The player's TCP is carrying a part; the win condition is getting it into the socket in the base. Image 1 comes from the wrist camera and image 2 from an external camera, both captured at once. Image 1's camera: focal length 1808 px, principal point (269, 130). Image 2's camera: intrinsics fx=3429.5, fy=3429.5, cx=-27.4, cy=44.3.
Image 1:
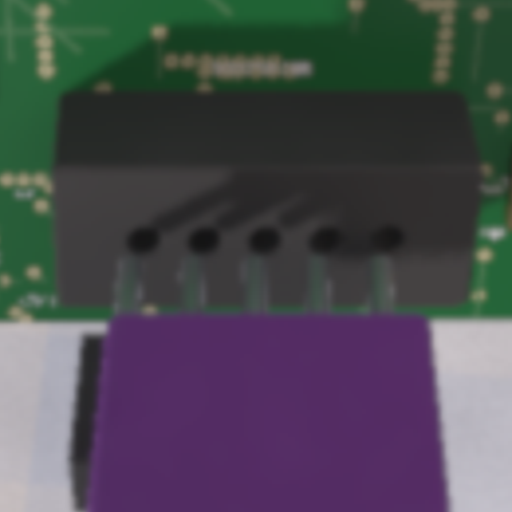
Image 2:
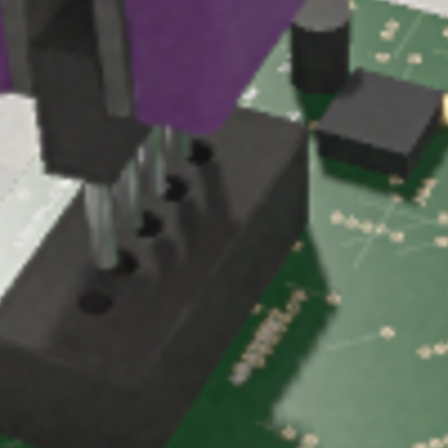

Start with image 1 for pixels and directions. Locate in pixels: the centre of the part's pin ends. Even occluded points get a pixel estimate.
(254, 263)
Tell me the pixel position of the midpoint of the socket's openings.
(266, 241)
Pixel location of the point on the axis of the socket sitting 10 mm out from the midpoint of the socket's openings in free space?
(272, 320)
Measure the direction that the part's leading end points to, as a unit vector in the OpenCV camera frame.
[0.00, -0.65, 0.76]
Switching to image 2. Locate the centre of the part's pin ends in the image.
(155, 188)
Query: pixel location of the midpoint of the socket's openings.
(147, 224)
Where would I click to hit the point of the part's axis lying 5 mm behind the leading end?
(149, 141)
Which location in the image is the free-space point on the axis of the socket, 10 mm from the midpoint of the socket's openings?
(144, 136)
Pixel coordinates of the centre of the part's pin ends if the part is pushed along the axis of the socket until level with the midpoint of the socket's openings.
(156, 217)
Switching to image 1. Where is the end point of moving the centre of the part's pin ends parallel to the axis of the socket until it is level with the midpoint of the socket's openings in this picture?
(253, 238)
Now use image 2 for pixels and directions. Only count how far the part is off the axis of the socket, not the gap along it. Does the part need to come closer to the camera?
Yes.
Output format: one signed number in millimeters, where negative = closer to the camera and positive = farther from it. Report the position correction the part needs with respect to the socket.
-1
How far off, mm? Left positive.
-1 mm
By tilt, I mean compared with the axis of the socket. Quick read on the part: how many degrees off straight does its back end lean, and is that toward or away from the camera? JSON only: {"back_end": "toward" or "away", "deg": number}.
{"back_end": "away", "deg": 4}
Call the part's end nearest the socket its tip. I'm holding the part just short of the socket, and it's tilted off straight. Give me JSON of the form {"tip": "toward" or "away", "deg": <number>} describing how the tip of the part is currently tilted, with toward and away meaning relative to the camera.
{"tip": "toward", "deg": 4}
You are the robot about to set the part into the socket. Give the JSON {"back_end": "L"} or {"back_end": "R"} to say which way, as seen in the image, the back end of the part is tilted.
{"back_end": "L"}
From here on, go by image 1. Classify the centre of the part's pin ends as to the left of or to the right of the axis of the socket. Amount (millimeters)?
left, 1 mm
